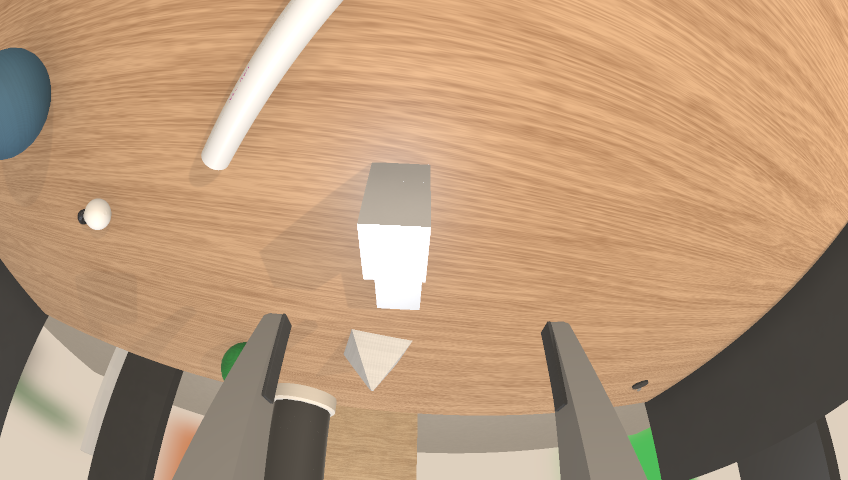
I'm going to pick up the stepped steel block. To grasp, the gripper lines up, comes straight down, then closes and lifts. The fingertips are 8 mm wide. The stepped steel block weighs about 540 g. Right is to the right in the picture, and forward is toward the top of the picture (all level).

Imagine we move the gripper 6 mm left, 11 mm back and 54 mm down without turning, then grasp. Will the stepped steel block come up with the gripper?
Yes.

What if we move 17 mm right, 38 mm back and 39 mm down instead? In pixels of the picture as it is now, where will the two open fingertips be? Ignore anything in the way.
(360, 296) and (539, 299)

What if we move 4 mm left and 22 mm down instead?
(293, 273) and (523, 281)
